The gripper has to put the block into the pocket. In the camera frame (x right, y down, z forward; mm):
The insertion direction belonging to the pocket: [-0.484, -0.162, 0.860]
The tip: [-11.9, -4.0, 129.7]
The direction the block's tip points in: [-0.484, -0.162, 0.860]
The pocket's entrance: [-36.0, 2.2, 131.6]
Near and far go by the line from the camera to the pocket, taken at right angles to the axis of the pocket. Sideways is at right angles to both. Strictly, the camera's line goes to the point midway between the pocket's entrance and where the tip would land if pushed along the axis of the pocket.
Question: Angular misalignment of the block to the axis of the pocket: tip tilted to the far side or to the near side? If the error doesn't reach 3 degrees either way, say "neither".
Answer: neither

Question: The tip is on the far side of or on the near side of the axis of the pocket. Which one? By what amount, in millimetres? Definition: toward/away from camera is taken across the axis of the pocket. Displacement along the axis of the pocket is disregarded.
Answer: 14.9 mm to the far side

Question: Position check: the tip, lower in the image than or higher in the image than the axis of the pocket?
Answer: Higher
